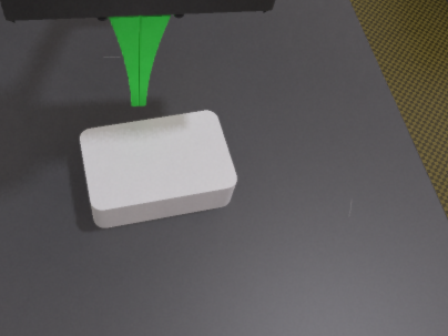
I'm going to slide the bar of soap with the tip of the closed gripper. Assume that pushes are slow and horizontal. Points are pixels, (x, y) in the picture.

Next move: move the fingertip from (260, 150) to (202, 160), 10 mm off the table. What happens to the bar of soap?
It slides along with almost no turn.

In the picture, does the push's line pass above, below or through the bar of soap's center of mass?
Through it

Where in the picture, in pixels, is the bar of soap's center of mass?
(156, 168)

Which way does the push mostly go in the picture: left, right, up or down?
left
